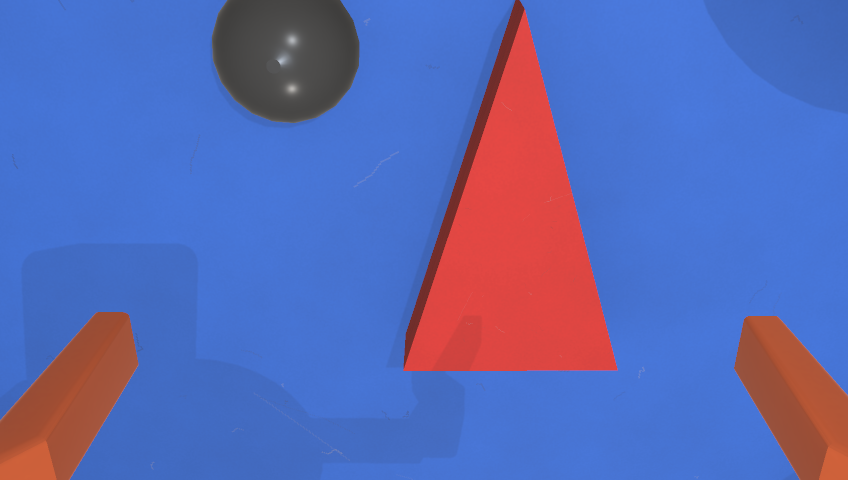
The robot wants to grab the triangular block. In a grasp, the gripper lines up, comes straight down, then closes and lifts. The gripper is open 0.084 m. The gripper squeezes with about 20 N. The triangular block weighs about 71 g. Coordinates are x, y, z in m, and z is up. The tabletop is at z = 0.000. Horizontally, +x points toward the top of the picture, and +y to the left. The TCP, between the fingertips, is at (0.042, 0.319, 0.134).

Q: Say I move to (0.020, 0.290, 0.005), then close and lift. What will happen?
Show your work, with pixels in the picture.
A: Open fingertips: (392, 168) and (675, 169)
Their height above the table: 0.005 m
Way in: clear.
The fingers overlap it by 0.017 m from their tips.
Width at the pads: 0.030 m
Once gripped, the pads press on it about 15° from head-on.
Weight: about 71 g
Center of mass: (511, 250), 0.024 m horizontally from the middle of where it's gripped
The pads can hold that.
Answer: It's held firmly, and lifts cleanly.

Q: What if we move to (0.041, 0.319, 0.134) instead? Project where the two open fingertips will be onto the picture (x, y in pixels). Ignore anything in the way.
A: (136, 351) and (736, 354)
